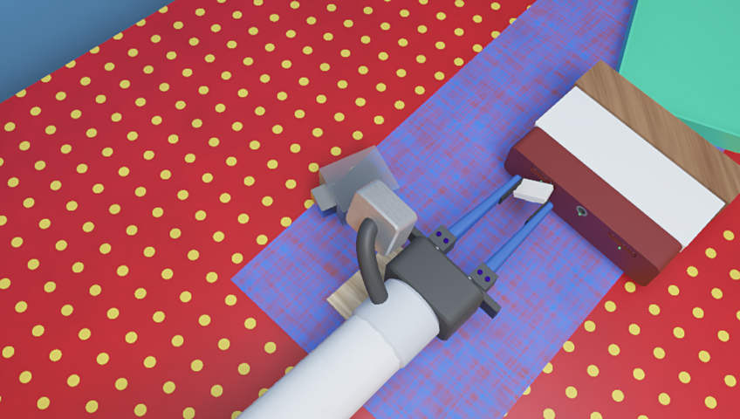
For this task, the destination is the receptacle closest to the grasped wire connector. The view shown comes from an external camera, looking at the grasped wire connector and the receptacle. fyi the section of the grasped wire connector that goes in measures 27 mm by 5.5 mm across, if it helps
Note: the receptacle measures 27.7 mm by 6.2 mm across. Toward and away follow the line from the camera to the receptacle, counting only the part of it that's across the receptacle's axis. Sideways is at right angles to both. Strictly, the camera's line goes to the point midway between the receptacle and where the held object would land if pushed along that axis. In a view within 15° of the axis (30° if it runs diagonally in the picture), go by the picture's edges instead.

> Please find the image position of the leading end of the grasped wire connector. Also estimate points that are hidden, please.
[538, 183]
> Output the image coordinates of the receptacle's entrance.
[543, 178]
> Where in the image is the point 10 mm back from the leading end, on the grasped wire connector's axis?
[533, 191]
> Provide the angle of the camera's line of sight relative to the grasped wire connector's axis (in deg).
52
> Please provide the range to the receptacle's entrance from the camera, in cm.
64.0 cm
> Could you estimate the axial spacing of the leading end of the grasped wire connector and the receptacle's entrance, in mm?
6
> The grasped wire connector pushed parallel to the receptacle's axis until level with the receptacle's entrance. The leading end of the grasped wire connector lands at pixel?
[542, 179]
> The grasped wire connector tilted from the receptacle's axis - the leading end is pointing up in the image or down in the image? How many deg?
12° up
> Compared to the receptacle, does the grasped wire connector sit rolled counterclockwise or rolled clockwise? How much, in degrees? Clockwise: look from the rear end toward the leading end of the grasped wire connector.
26° counterclockwise
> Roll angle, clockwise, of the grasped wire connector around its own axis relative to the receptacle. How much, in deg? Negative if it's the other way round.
-26
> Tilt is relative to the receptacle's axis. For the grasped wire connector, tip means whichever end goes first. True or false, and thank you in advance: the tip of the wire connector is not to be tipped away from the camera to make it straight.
True
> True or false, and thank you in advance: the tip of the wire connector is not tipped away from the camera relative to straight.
False
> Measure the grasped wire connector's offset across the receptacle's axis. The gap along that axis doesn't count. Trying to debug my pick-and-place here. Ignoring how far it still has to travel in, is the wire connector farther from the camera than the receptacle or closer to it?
Farther
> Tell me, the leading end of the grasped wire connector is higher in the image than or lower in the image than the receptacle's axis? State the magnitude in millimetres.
1 mm lower
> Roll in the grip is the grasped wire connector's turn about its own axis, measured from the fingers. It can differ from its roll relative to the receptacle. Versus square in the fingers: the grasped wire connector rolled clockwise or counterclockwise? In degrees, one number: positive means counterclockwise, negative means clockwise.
27
